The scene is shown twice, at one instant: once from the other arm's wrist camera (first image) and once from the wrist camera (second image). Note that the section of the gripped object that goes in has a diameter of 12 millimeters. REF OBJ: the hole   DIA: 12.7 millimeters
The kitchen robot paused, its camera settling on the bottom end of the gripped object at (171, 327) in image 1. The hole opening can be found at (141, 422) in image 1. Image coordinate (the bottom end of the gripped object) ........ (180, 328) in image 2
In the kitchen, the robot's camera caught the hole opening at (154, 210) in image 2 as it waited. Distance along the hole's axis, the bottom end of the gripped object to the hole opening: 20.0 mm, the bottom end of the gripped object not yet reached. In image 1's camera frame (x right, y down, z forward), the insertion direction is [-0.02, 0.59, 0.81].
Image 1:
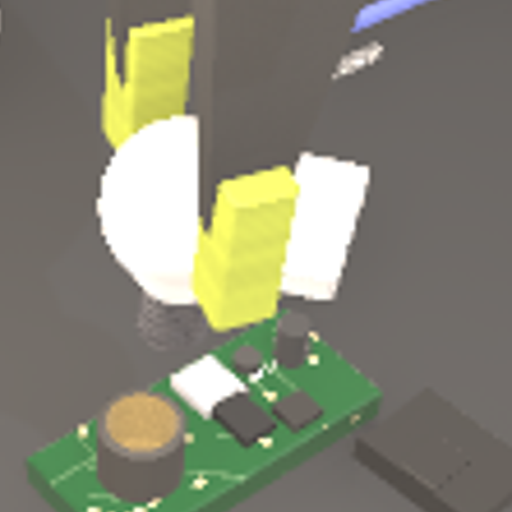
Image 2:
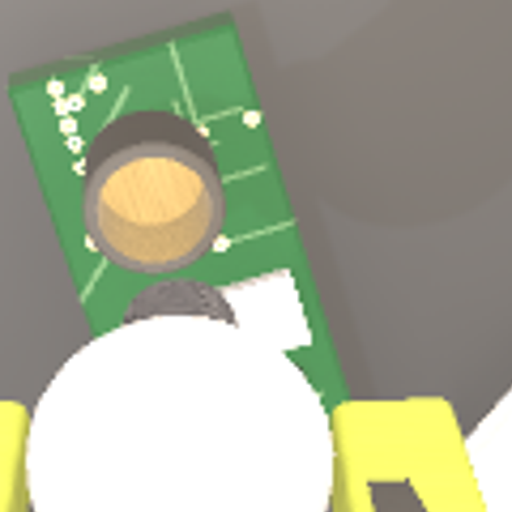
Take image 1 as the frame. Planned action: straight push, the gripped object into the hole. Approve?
Not yet. Tilt the gripped object's back end 3° away from the viewer, pivoting on its leading end. Shift the gripped object 4 mm to the left and 4 mm toward the viewer. Then slide it straight in.
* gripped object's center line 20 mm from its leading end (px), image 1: (181, 239)
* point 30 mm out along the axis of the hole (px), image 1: (147, 298)
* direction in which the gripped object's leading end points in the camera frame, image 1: [-0.05, 0.55, 0.83]
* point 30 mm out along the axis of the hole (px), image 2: (166, 322)
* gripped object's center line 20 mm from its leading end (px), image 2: (180, 423)
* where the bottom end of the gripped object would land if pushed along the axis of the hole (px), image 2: (170, 254)
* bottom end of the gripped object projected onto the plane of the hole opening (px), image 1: (166, 406)
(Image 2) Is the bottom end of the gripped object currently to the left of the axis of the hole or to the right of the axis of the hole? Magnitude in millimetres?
1 mm right
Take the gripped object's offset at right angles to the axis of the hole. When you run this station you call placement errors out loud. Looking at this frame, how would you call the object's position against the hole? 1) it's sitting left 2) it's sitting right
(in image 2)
2
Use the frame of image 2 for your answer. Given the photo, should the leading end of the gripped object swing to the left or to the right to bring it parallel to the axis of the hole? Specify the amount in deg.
3° left
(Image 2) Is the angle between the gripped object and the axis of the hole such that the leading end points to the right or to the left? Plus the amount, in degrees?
3° right
